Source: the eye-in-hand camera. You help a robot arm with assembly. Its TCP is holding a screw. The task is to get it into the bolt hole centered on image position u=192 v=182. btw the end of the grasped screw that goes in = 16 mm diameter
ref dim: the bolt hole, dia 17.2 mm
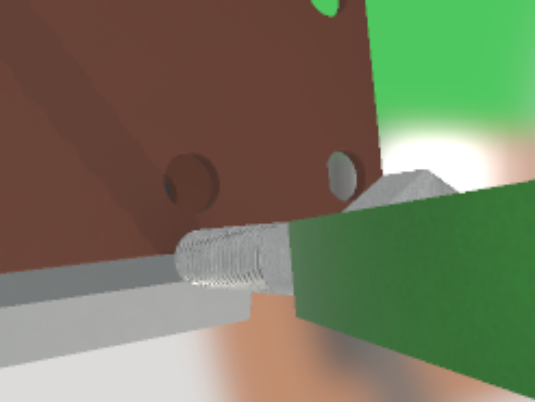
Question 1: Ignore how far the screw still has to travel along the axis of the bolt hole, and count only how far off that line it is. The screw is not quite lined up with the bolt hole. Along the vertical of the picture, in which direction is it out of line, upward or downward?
Downward
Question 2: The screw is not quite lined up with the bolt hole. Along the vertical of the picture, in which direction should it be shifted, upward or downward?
Upward
